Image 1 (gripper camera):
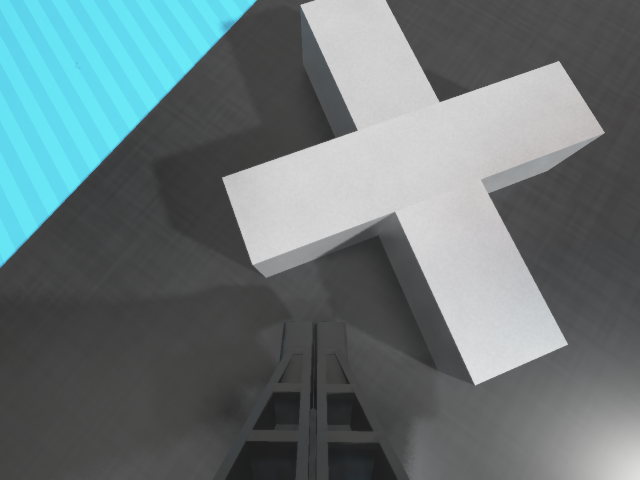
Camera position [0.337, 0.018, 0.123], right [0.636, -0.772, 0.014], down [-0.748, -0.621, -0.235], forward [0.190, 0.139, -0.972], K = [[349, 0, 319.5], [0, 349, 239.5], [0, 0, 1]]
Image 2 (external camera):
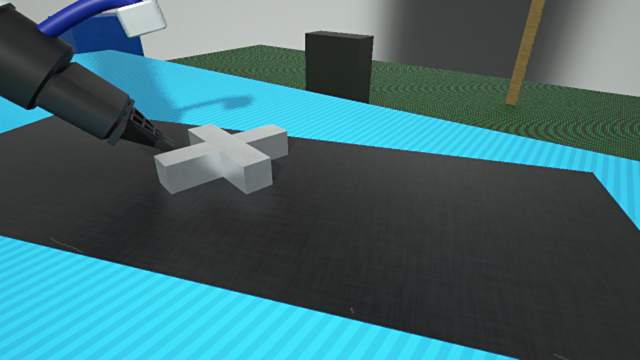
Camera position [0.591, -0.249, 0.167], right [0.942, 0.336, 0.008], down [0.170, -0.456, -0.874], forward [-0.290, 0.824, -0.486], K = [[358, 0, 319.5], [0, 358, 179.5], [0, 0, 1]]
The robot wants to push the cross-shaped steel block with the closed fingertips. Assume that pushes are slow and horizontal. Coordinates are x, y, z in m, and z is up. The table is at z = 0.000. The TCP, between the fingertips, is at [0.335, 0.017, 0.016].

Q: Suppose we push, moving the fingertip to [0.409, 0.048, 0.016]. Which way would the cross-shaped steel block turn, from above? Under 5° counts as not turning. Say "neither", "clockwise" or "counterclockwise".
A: clockwise

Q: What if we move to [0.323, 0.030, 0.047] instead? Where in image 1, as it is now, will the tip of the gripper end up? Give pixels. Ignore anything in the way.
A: [227, 343]

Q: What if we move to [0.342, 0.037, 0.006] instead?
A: [283, 276]

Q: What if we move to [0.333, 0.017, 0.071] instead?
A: [304, 353]
